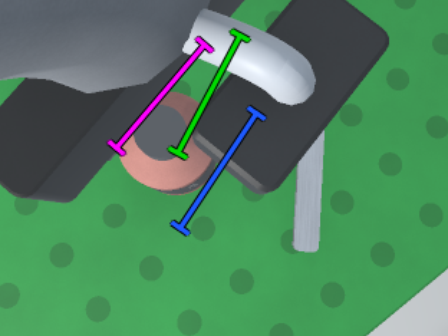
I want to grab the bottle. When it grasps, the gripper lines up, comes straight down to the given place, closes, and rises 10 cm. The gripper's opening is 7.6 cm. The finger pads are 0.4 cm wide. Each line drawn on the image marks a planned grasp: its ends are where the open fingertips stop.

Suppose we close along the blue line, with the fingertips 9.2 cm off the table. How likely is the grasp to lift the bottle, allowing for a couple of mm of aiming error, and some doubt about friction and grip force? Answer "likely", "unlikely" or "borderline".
unlikely
